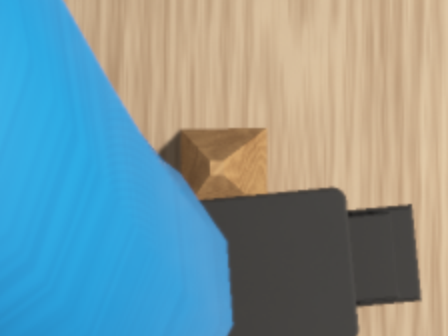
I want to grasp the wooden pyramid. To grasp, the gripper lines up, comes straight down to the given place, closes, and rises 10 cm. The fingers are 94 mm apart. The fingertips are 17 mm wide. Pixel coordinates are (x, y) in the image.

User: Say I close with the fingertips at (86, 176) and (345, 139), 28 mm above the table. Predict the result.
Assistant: It's held firmly, and lifts cleanly.
